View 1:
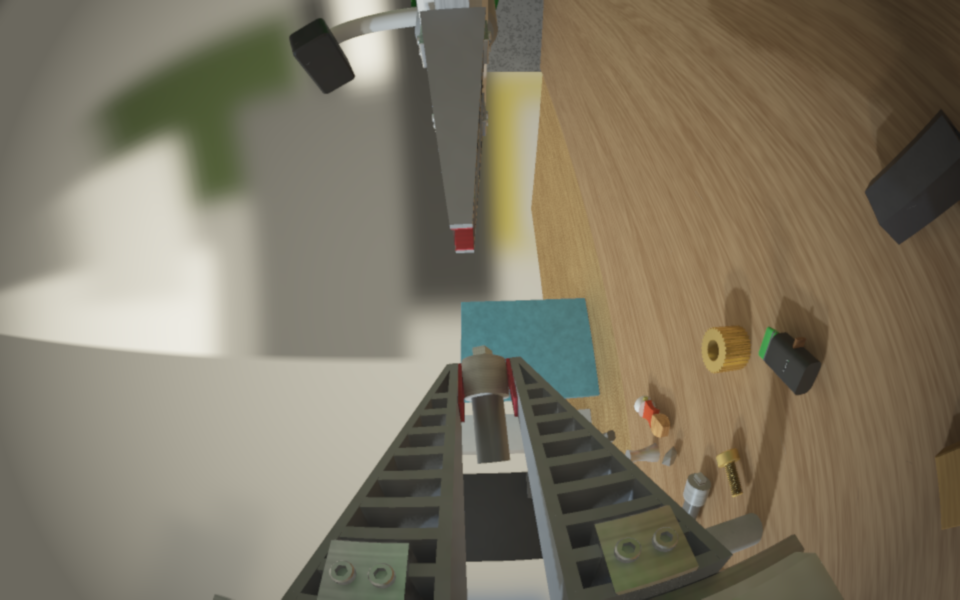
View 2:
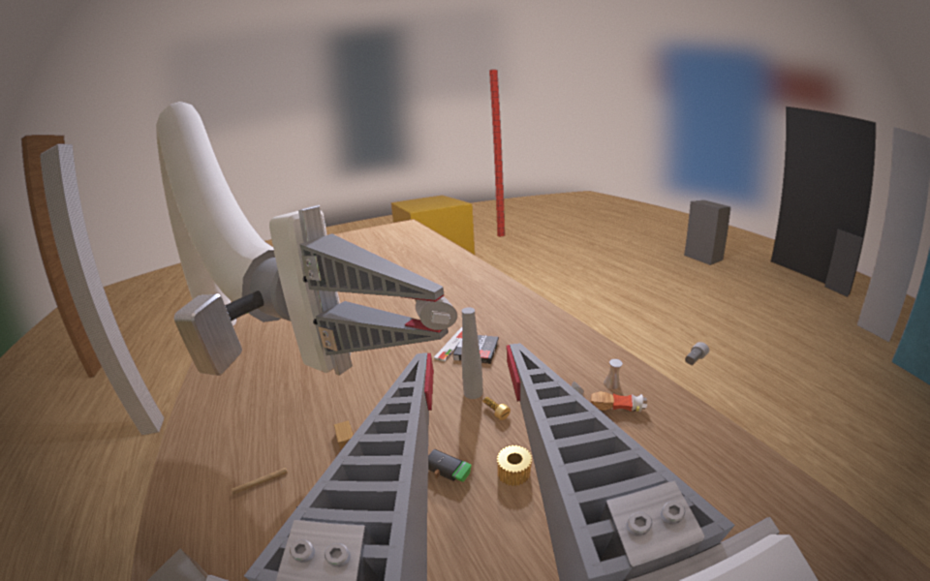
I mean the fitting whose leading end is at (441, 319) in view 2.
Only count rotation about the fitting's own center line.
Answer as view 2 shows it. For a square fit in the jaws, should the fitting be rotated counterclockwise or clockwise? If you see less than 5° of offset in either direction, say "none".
counterclockwise
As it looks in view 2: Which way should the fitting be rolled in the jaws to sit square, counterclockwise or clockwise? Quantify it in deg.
counterclockwise, 19°
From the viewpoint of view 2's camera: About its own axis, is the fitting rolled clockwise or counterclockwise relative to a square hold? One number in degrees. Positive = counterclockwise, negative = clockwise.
-19
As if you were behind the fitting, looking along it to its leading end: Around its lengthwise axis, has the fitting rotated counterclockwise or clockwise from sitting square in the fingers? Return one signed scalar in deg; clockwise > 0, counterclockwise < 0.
-19
